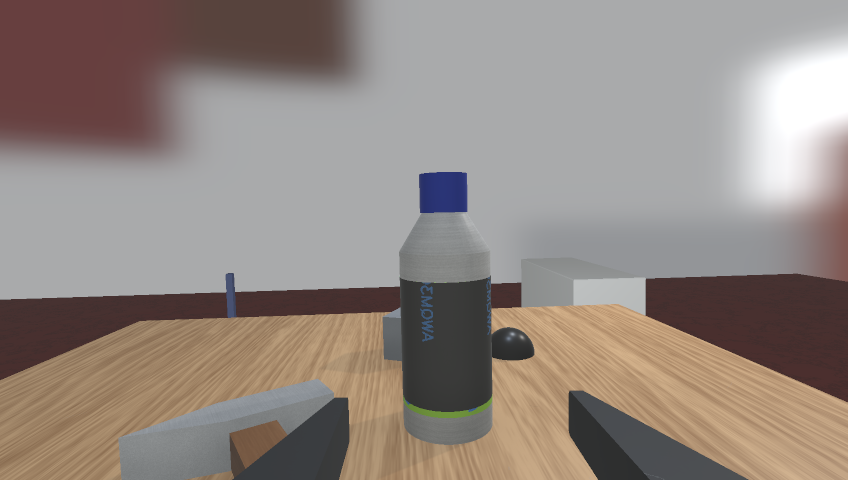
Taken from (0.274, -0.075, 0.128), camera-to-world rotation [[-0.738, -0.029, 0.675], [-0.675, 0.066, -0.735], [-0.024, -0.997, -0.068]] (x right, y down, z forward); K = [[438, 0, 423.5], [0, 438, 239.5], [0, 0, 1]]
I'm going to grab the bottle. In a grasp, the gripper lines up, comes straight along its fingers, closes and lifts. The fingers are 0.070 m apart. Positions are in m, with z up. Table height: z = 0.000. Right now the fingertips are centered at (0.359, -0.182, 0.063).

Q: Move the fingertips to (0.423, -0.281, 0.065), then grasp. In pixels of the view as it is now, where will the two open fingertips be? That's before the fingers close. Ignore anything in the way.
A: (416, 319) and (536, 315)

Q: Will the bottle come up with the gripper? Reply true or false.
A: false

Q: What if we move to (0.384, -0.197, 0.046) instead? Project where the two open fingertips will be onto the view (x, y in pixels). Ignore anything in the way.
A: (341, 425) and (522, 419)

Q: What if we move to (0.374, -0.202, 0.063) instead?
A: (366, 386) and (553, 381)

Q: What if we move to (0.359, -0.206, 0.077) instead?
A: (401, 354) and (597, 348)
